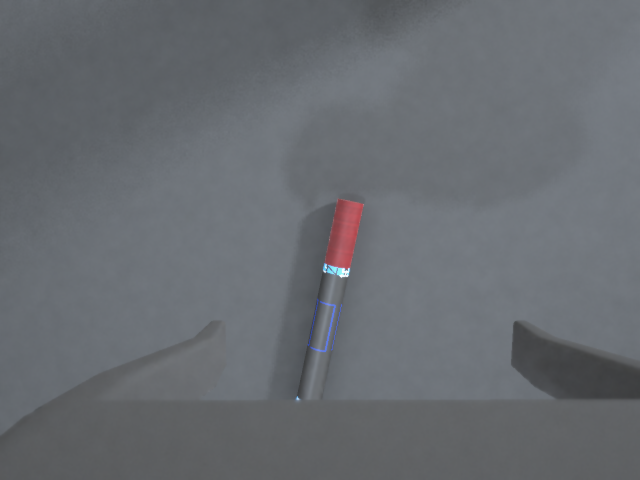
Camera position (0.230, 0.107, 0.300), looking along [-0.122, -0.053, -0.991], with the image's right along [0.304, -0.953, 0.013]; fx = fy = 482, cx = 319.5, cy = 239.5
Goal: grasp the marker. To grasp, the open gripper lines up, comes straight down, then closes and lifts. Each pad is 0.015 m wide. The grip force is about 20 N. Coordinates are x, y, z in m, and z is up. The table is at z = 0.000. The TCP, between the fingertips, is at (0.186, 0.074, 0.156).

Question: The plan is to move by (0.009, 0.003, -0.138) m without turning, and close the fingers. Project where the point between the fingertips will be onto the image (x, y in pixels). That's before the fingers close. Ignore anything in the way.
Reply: (343, 247)

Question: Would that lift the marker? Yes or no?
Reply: No
